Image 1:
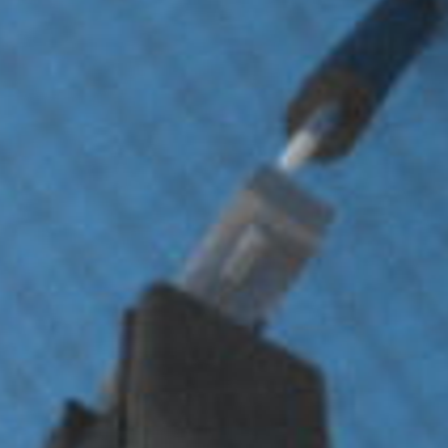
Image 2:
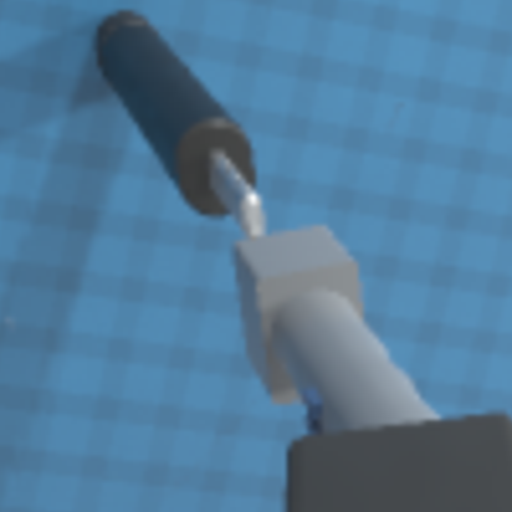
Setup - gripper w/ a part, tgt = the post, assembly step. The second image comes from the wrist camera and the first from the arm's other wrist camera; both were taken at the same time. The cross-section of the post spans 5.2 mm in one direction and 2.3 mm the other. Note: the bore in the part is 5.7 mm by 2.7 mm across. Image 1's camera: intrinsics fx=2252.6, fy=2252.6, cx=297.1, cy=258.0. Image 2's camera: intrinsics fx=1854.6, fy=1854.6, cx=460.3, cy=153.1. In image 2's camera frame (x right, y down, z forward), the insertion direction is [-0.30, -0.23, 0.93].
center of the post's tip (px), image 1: (297, 152)
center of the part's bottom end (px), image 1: (266, 234)
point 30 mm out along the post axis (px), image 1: (251, 210)
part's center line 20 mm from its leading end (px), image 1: (231, 284)
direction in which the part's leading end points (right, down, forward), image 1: [0.15, -0.24, 0.96]
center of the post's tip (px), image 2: (254, 219)
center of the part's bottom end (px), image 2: (286, 292)
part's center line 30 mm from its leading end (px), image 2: (363, 404)
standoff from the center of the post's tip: 29.7 mm
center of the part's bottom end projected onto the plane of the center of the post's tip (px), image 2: (229, 212)
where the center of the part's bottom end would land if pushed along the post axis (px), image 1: (310, 174)
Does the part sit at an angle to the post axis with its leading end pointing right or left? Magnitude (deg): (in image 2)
0°
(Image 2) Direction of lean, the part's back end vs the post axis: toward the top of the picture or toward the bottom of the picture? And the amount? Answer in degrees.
0°
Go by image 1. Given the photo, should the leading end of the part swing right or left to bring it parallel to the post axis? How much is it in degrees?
0°
